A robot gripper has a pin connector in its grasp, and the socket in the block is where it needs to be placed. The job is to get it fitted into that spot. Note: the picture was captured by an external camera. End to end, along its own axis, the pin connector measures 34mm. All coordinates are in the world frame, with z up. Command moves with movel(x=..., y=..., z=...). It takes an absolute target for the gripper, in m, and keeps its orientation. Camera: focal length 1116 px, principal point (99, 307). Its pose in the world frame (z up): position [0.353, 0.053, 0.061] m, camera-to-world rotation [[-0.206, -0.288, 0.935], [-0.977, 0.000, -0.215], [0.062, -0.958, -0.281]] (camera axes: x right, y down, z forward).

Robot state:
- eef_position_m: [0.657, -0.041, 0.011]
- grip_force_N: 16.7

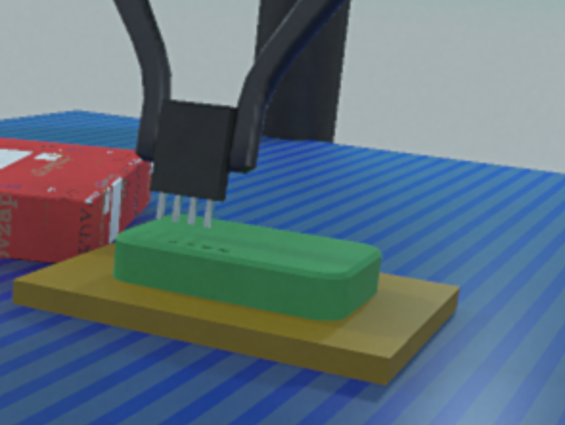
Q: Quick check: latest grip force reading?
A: 16.7 N
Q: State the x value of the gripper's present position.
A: 0.657
